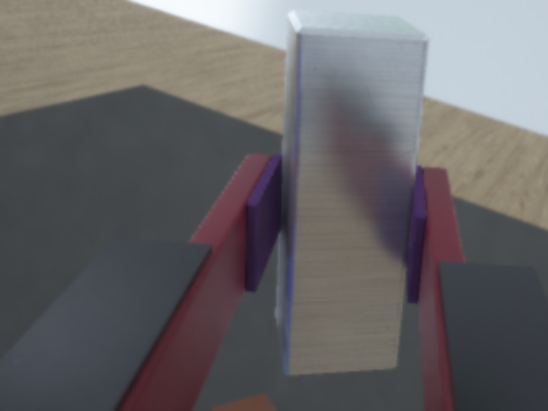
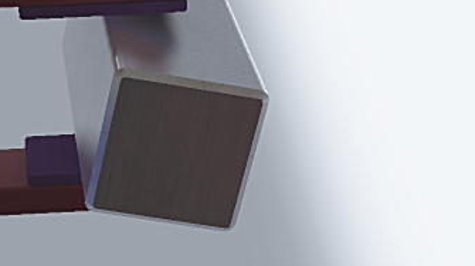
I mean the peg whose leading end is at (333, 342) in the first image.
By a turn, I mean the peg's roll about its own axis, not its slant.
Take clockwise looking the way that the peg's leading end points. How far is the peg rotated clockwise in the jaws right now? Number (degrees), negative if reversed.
-13
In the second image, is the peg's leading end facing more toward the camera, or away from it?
Toward
